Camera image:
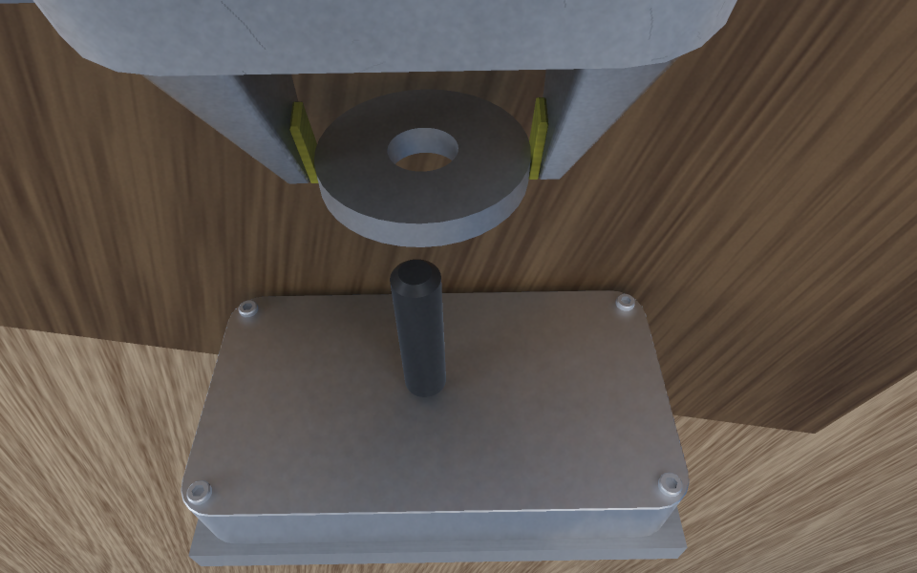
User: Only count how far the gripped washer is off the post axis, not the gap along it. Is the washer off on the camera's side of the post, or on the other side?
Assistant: the other side
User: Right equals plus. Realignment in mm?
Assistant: -3.5 mm
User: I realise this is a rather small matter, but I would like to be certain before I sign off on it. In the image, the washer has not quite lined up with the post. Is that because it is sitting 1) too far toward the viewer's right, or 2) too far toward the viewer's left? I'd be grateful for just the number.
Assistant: 1
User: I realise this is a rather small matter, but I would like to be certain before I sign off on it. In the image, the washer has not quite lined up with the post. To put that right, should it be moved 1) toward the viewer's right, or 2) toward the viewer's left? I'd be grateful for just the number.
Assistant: 2
